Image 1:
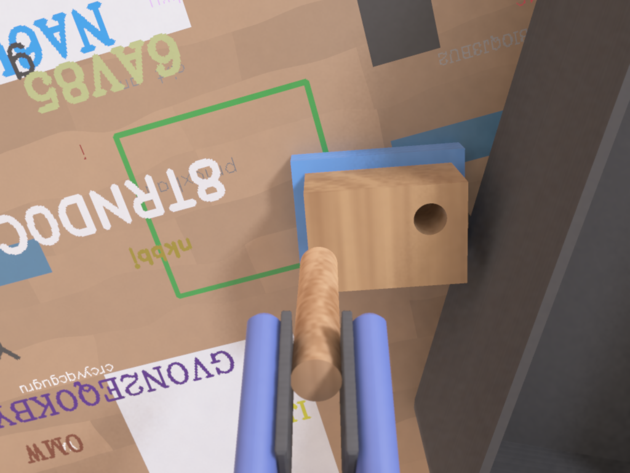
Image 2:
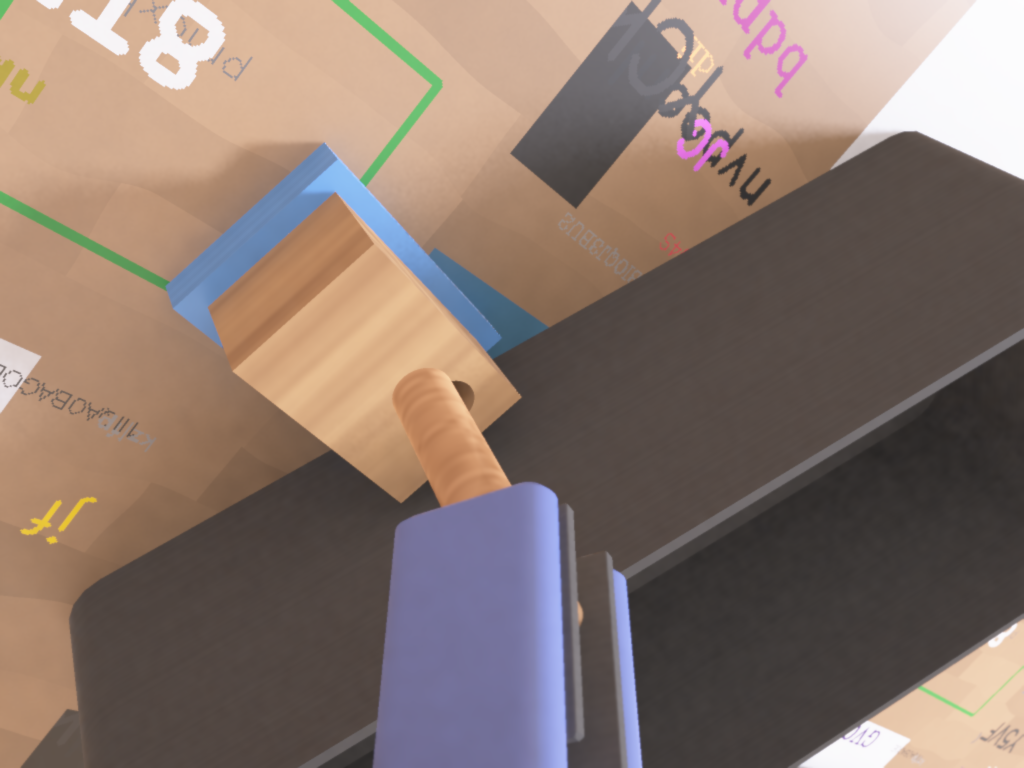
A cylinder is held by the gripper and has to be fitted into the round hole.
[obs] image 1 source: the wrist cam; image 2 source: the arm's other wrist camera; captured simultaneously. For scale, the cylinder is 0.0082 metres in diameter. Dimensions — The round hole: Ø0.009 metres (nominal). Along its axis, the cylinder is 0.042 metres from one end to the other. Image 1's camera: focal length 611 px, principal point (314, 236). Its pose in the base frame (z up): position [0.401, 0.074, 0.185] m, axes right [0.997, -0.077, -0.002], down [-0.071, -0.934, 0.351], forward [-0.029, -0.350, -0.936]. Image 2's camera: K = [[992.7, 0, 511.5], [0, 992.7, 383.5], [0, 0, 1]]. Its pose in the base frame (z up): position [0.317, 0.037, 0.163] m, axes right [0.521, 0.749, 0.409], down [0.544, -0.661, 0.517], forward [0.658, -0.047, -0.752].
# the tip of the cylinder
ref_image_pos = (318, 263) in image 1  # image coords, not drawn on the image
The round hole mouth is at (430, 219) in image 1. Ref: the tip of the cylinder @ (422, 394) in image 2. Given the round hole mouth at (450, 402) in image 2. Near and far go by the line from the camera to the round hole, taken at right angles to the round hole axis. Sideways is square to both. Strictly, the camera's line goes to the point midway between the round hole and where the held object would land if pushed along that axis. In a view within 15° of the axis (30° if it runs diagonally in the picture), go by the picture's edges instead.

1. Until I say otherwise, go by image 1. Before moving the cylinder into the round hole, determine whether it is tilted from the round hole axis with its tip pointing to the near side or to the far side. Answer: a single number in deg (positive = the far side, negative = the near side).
-3

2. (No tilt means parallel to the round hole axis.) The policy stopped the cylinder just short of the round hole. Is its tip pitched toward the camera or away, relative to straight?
Its tip is pitched toward the camera.

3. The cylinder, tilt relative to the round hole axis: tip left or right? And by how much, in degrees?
right, 2°

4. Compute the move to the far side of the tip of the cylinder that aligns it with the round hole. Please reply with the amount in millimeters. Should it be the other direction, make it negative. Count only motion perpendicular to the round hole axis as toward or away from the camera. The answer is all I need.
9

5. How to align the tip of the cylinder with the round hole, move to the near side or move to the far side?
far side

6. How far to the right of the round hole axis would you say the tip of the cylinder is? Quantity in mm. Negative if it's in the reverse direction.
-29

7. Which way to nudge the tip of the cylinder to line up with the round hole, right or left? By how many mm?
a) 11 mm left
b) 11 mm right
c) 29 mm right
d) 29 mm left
c

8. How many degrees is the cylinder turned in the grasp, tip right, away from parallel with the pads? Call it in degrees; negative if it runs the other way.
1

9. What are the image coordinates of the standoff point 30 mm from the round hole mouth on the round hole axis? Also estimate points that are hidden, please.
(453, 263)

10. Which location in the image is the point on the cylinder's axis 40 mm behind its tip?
(316, 374)

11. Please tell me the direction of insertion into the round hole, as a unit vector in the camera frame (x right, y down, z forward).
[0.00, -0.35, 0.94]

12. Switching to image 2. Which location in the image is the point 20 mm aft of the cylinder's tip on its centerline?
(472, 489)

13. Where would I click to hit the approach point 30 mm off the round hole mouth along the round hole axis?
(522, 507)

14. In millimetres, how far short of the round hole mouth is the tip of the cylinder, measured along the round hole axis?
31 mm

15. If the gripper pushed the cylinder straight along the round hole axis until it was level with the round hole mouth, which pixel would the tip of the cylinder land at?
(353, 288)

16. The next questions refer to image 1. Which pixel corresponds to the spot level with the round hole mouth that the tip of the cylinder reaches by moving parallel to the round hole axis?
(318, 218)
